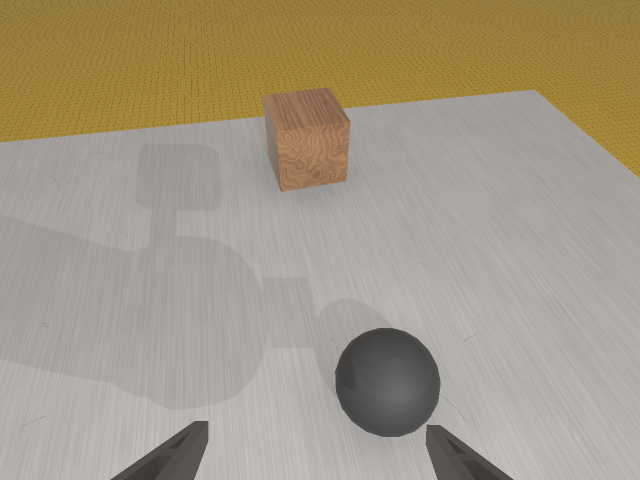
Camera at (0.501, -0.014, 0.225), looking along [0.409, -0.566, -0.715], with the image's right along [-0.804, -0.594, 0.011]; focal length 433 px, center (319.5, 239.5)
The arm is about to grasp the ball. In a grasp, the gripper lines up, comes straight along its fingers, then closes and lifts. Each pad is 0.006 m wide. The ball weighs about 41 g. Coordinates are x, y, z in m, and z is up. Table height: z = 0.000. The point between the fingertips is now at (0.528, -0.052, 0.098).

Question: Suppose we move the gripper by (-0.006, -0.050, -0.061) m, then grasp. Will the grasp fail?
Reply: Yes
